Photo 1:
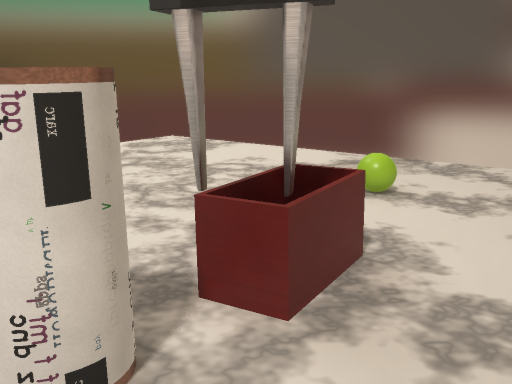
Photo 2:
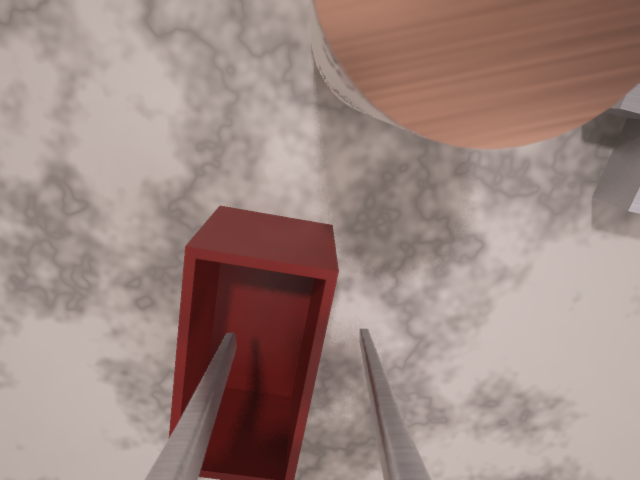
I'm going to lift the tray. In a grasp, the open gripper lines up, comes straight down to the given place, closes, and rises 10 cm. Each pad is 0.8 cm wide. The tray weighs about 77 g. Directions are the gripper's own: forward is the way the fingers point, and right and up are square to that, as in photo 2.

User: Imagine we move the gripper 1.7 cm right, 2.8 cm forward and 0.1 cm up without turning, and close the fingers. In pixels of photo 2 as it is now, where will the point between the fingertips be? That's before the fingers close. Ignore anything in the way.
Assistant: (336, 302)

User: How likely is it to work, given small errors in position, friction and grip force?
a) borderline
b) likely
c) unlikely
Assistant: b
